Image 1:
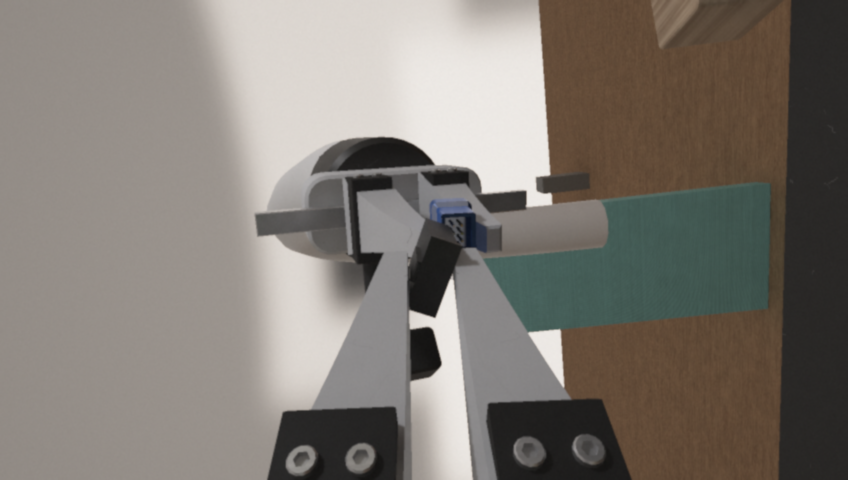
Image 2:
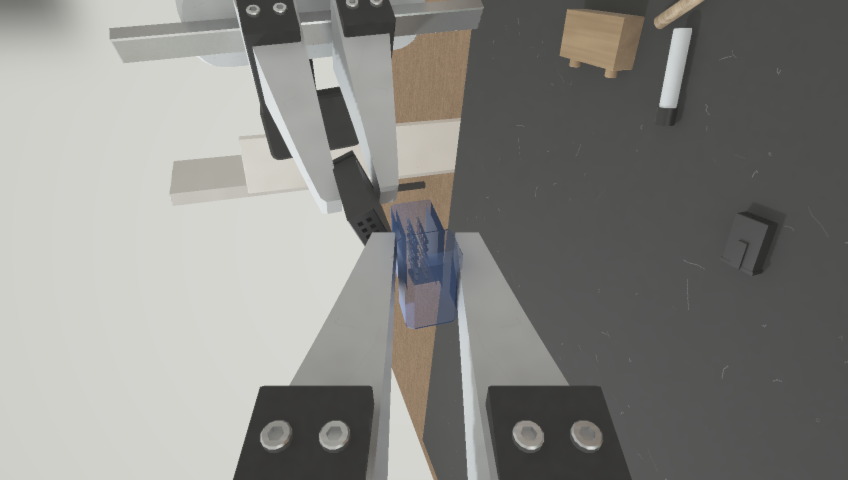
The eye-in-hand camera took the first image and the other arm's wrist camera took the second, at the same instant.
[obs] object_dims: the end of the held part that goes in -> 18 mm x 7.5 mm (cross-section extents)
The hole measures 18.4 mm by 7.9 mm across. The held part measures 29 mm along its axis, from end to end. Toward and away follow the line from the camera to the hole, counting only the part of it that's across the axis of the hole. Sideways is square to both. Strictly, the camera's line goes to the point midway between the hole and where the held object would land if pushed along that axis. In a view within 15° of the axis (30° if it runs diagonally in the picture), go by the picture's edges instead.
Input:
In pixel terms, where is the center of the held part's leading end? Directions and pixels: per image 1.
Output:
(427, 249)
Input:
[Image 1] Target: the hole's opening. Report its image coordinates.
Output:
(459, 246)
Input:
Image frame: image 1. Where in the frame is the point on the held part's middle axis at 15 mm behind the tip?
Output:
(430, 262)
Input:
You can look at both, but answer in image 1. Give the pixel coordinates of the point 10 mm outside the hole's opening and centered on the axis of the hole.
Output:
(464, 254)
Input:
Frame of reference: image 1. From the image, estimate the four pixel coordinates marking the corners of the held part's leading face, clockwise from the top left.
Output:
(425, 217), (449, 225), (429, 279), (406, 272)
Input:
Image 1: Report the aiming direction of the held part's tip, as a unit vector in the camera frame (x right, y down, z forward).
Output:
[-0.03, -0.23, 0.97]
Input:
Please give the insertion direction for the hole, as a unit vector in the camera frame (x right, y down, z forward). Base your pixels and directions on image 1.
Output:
[-0.07, -0.22, 0.97]
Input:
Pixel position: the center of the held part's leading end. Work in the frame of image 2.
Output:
(374, 237)
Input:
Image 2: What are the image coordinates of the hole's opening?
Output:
(411, 233)
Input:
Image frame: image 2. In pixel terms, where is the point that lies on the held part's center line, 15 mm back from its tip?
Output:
(363, 205)
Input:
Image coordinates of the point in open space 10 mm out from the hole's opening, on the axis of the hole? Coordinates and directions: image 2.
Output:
(403, 212)
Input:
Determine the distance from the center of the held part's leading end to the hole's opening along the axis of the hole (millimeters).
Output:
0.8
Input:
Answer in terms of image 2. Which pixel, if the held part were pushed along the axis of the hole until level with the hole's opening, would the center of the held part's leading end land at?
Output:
(375, 239)
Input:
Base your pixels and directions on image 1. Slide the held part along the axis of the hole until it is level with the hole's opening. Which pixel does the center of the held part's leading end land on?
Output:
(427, 248)
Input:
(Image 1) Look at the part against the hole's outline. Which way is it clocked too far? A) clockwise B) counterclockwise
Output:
A
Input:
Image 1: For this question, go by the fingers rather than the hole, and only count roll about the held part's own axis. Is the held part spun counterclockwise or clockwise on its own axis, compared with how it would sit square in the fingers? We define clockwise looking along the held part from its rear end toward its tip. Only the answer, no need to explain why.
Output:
clockwise
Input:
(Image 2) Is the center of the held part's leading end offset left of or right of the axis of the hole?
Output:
left
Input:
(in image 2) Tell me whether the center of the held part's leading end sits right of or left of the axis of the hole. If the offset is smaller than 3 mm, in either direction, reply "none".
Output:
left
